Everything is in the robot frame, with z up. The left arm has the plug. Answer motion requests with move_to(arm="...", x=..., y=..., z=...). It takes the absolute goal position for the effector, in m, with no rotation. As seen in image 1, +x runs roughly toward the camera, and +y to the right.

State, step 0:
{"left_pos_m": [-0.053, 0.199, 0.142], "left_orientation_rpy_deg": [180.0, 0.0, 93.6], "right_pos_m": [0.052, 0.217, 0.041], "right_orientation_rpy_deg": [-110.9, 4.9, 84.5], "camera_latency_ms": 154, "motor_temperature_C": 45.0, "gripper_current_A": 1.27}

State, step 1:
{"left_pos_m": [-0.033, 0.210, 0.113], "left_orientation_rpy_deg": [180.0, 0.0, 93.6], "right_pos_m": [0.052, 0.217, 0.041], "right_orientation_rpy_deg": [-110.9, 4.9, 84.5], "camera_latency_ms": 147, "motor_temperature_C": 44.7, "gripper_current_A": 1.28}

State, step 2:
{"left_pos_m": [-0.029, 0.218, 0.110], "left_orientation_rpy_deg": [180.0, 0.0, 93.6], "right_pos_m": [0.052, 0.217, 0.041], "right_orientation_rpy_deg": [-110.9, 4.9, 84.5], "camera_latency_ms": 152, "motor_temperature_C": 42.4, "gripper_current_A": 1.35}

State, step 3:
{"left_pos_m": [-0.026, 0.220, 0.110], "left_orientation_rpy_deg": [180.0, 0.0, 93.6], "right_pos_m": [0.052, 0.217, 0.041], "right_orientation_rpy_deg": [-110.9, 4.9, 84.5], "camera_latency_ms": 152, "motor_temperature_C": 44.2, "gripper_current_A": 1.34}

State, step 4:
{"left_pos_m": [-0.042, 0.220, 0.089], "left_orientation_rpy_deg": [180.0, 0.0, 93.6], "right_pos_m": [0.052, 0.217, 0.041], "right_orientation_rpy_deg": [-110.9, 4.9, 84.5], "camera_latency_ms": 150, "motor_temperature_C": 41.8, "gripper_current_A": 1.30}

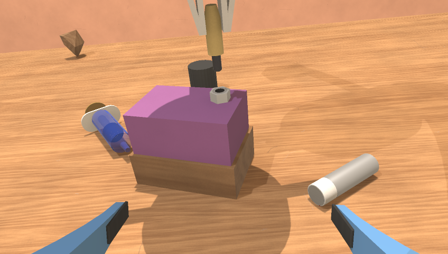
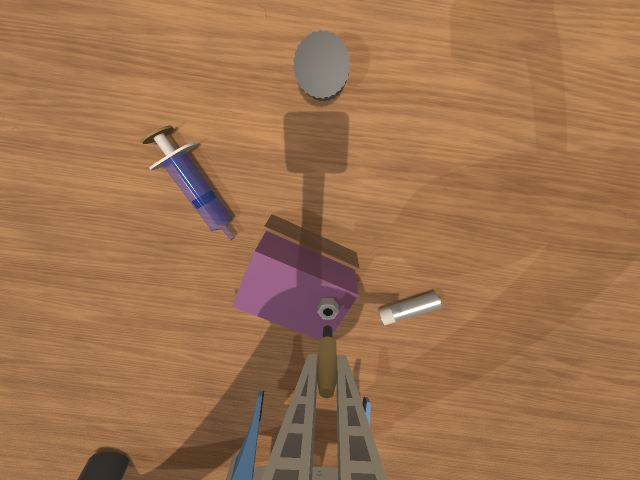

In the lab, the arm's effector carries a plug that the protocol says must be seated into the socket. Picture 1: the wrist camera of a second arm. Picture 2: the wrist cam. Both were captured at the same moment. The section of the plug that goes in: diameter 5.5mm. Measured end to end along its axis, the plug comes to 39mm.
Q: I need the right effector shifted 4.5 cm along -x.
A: move_to(arm="right", x=0.007, y=0.217, z=0.041)
